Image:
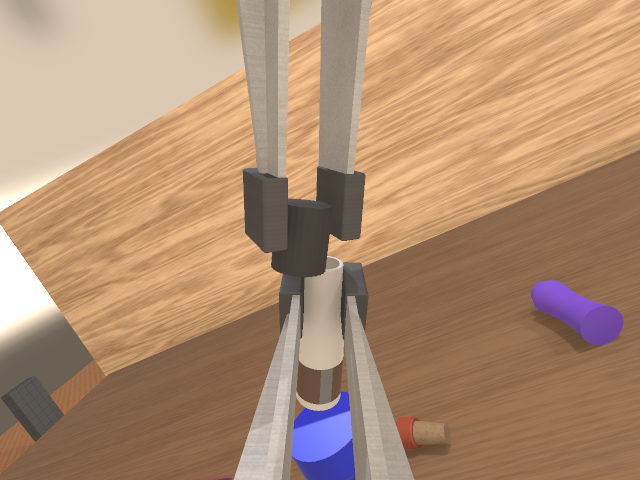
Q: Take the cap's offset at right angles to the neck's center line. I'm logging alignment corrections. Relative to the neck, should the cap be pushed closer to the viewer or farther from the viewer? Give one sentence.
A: It should be pushed farther from the viewer.
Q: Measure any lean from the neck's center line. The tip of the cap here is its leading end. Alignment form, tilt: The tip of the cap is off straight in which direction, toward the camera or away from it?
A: The tip is off straight by 6° toward the camera.
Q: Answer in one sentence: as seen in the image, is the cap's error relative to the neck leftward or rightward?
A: Its error is leftward.
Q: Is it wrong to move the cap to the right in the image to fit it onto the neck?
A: No
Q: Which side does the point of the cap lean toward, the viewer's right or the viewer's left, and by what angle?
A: The viewer's left, 4°
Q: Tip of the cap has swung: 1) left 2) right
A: 1
